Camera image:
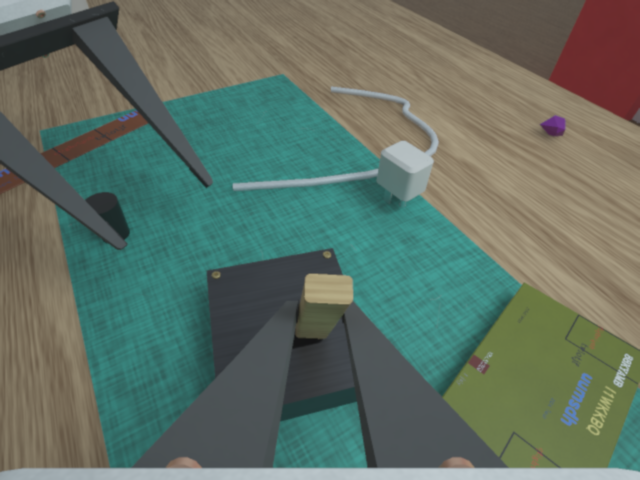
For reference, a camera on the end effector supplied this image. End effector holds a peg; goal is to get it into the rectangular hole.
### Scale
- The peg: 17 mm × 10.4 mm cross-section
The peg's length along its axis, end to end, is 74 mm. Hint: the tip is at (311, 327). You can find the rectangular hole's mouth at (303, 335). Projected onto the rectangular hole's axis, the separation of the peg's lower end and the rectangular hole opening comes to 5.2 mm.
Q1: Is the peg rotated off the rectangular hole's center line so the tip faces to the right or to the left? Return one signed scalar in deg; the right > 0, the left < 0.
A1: -4

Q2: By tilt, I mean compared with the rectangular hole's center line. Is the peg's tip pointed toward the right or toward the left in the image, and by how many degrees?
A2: Toward the left, 4°

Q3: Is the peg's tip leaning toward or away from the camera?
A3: It's leaning away from the camera.

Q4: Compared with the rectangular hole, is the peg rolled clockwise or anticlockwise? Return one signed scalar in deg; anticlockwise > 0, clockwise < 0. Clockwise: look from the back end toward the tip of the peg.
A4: -15

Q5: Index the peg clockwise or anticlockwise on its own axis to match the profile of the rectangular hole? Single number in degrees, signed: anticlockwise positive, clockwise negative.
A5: 15

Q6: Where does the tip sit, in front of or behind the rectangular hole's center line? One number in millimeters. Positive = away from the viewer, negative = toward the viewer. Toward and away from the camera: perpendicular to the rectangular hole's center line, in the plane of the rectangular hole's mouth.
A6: 1.5

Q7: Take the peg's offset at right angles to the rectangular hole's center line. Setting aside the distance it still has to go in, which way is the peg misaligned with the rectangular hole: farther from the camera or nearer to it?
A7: Farther

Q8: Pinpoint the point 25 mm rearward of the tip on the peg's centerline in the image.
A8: (316, 317)

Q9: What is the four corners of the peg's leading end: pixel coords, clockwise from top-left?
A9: (296, 317), (328, 318), (327, 338), (295, 337)

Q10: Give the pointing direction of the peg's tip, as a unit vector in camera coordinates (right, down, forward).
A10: [-0.10, 0.39, 0.91]

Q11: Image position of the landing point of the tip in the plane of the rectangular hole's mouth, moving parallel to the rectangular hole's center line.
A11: (311, 332)

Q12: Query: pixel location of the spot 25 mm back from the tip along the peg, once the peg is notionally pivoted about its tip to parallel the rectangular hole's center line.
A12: (312, 301)

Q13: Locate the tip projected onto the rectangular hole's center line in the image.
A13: (303, 330)

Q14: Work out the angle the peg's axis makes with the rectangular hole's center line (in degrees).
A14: 20
